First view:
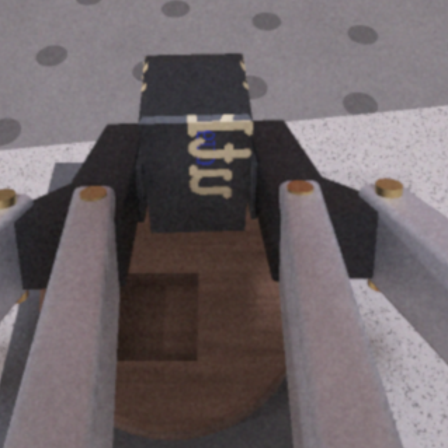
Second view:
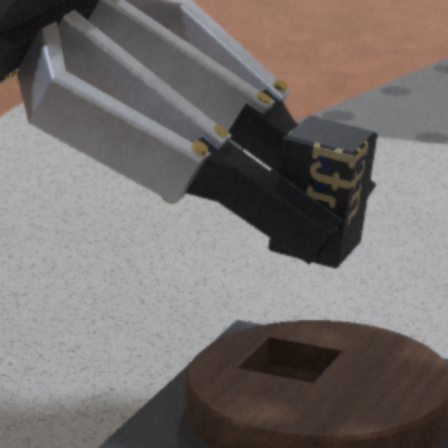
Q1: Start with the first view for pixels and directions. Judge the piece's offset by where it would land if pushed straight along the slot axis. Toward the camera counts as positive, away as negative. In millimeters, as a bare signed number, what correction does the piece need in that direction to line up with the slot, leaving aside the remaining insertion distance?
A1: 9.9

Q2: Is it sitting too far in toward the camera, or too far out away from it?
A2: Too far out away from it

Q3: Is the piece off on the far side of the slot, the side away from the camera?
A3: Yes

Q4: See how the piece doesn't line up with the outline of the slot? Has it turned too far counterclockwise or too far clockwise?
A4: counterclockwise

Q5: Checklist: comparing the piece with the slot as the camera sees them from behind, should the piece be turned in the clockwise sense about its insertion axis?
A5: Yes

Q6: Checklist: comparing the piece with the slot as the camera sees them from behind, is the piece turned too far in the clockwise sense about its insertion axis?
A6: No

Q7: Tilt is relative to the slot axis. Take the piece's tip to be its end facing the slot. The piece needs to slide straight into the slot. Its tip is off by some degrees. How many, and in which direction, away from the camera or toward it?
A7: 6 degrees, toward the camera.

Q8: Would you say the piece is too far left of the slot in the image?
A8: No

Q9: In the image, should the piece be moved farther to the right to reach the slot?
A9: No

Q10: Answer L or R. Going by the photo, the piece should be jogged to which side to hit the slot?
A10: L
